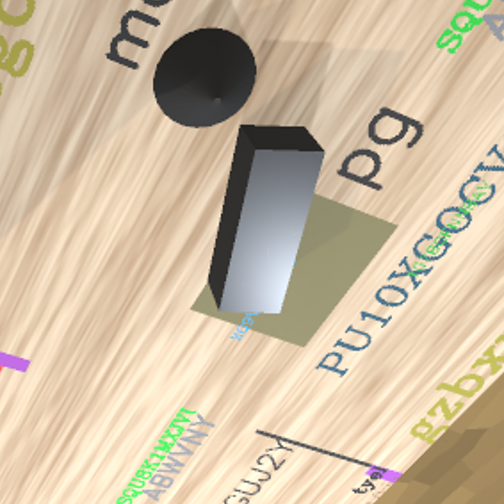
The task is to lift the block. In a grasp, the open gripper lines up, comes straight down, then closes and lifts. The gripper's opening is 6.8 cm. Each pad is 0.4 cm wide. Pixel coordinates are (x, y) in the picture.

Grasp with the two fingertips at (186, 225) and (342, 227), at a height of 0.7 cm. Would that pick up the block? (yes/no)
yes
